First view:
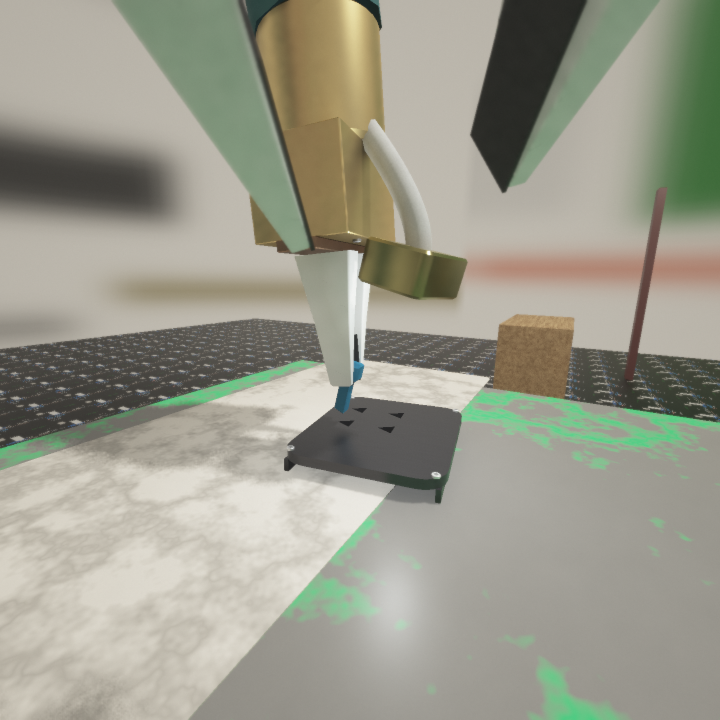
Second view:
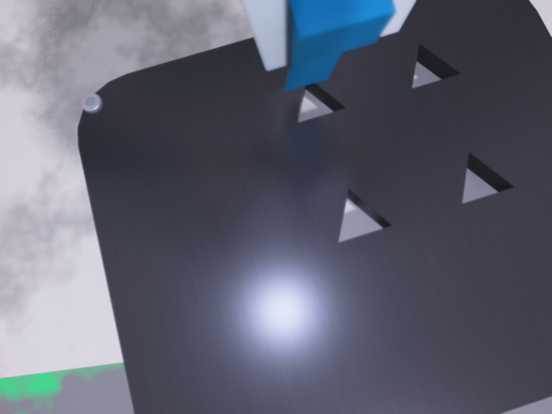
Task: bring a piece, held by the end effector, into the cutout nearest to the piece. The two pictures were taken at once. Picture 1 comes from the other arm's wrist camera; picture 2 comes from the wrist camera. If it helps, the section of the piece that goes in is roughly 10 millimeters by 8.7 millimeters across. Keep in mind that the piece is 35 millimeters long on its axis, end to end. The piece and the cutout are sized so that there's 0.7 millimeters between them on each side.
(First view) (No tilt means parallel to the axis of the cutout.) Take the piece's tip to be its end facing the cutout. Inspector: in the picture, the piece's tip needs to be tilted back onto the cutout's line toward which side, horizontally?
Right

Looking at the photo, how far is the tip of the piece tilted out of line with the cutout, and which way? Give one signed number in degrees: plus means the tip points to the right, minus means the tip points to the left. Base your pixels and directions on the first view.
-11.3°

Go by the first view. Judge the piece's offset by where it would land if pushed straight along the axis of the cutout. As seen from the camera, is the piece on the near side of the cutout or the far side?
near

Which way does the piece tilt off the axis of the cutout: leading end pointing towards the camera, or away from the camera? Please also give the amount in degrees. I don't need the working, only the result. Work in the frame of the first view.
away, 2.7°

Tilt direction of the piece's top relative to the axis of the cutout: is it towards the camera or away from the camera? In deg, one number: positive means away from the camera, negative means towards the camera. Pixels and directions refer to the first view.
-2.7

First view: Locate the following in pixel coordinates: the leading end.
(341, 410)

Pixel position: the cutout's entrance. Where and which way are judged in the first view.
(347, 422)

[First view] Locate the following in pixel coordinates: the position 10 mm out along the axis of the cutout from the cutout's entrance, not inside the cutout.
(347, 409)

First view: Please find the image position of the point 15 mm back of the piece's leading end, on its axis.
(346, 390)

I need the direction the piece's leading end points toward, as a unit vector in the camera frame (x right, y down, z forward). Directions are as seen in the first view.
[-0.21, 0.94, 0.25]

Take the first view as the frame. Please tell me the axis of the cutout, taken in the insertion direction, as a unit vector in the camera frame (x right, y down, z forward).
[-0.01, 0.98, 0.21]

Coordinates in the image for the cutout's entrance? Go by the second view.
(316, 102)

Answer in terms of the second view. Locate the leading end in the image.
(301, 73)

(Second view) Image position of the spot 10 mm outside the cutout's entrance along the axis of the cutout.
(320, 79)

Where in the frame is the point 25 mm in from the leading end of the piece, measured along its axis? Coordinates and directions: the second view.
(321, 12)

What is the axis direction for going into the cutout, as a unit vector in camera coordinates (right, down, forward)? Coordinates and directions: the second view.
[0.03, 0.24, 0.97]

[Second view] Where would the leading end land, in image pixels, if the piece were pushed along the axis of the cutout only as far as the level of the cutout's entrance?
(299, 96)

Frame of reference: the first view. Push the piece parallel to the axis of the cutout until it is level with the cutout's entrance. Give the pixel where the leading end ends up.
(341, 423)

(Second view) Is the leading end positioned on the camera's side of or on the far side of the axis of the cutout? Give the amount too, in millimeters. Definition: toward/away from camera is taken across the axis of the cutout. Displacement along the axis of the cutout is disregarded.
far side, 1.1 mm
